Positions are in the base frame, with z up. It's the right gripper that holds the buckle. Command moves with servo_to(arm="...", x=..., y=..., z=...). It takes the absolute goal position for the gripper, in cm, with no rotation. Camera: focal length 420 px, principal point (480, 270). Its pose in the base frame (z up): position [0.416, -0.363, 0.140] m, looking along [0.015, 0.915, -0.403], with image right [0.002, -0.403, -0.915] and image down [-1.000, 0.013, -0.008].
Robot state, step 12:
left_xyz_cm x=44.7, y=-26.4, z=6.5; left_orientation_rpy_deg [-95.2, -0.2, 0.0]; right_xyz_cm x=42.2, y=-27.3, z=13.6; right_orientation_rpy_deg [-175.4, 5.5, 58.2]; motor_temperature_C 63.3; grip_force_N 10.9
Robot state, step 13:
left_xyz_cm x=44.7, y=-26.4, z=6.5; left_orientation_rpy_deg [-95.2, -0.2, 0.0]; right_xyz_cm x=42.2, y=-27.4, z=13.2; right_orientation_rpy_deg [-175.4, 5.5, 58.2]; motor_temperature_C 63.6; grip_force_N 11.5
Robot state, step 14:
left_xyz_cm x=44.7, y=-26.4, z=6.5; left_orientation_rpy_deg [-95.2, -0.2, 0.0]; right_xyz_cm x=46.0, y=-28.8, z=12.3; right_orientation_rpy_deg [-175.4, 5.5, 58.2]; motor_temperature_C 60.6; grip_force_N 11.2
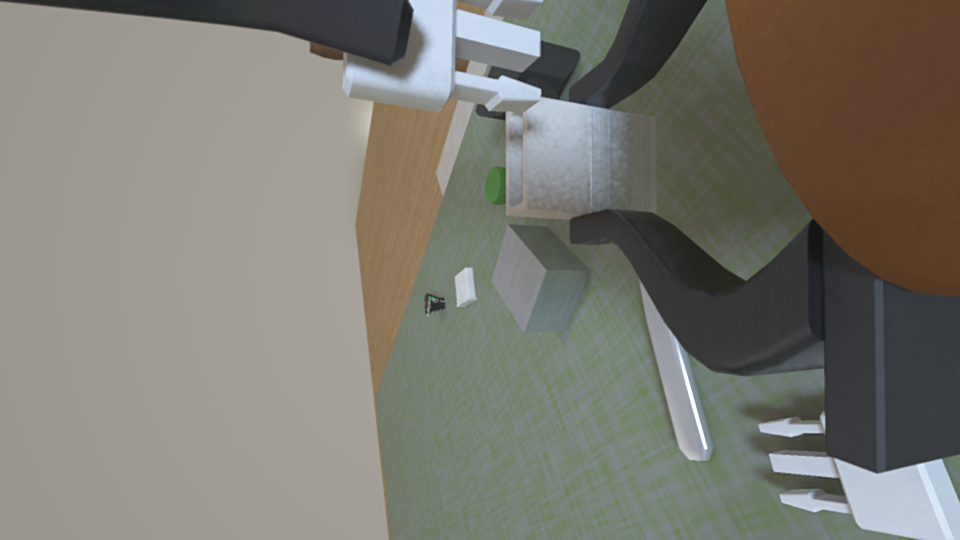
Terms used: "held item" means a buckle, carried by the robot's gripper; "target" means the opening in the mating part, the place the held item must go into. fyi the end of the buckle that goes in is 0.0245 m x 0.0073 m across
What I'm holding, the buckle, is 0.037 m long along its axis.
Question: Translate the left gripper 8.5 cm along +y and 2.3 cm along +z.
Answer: servo_to(arm="left", x=44.7, y=-17.9, z=8.8)
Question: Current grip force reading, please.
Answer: 11.2 N
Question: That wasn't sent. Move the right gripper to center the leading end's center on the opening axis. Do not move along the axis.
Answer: servo_to(arm="right", x=44.5, y=-26.4, z=12.2)
